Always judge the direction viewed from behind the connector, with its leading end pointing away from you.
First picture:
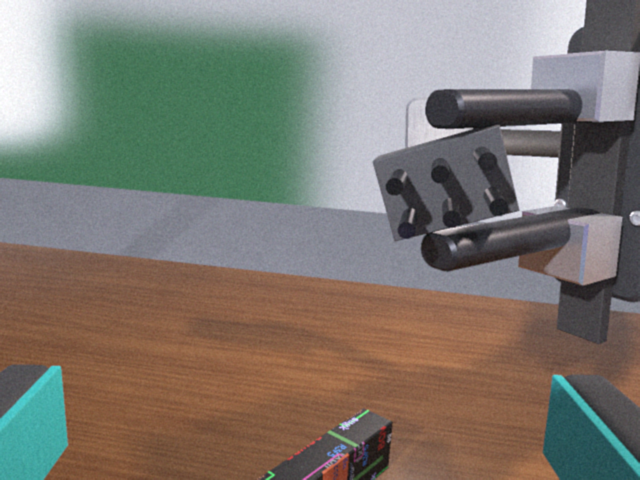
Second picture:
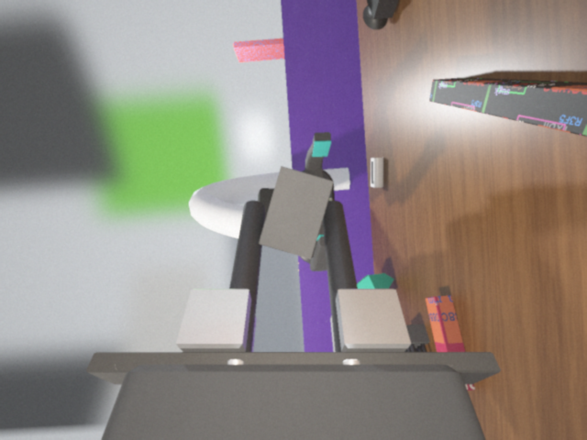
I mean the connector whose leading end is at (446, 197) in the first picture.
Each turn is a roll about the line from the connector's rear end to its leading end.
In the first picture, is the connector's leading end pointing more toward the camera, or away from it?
toward

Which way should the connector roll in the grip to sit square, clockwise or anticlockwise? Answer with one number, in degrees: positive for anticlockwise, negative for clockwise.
16.2

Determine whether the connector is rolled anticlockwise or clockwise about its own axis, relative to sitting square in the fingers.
clockwise
